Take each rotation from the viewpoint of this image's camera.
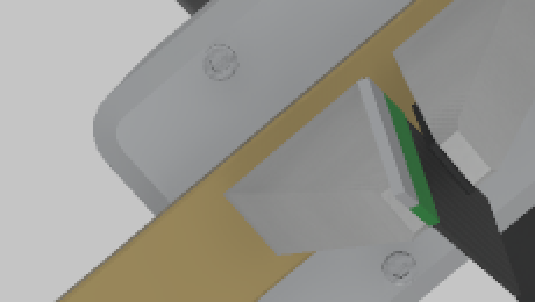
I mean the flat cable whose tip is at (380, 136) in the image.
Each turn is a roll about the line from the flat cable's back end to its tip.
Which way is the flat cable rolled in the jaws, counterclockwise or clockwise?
Clockwise

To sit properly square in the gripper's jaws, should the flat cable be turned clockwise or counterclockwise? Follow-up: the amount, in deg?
Counterclockwise, 18 degrees
